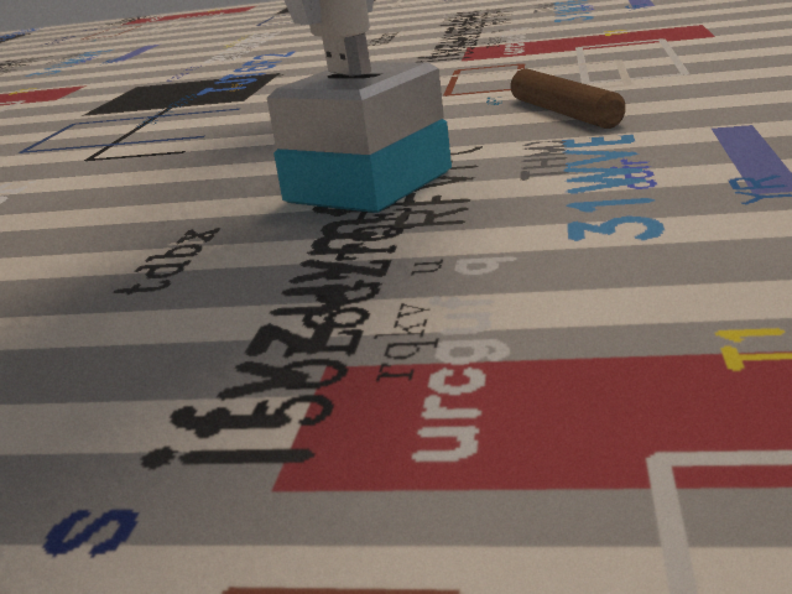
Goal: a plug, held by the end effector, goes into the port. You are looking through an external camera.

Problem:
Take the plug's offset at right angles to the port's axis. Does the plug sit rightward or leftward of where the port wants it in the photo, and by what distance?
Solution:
Leftward, 0.9 mm
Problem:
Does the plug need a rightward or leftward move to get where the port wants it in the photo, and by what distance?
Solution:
Rightward, 0.9 mm
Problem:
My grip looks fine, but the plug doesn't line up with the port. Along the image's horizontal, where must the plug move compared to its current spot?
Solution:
To the right of it.
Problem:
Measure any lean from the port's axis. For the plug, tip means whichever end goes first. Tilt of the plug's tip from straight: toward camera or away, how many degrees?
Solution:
Away, 2°
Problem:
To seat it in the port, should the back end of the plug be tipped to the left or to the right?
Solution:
right
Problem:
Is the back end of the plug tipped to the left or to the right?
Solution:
left
